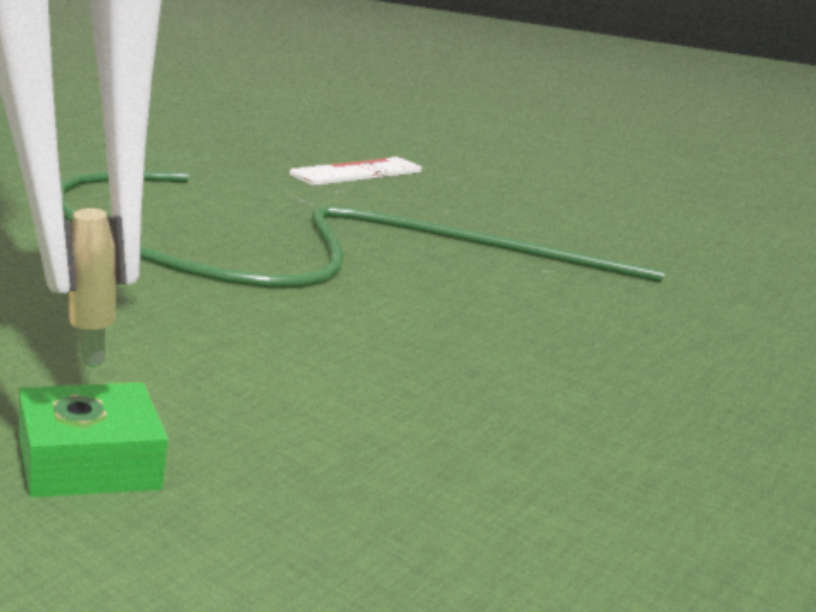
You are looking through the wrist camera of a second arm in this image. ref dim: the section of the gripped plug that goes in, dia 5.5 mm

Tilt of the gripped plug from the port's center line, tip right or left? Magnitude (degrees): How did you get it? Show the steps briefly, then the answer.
Tip at [93, 362]
30 mm back along its center line: [90, 236]
If it were straight, that would be at [100, 234]
The difference has a component of 10.2 px left
At about 4.82 px/mm, that's 10.2 / 4.82 = 2.1 mm
Its tail end leans asin(2.1 / 30) = 4° that way, so its tip points right
=> Right, 4 degrees

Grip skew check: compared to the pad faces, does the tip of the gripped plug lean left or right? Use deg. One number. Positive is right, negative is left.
4
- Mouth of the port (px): [79, 408]
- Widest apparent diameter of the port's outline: 26 px
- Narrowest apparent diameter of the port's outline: 13 px
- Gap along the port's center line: 11.4 mm
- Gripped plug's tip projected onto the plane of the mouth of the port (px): [91, 406]
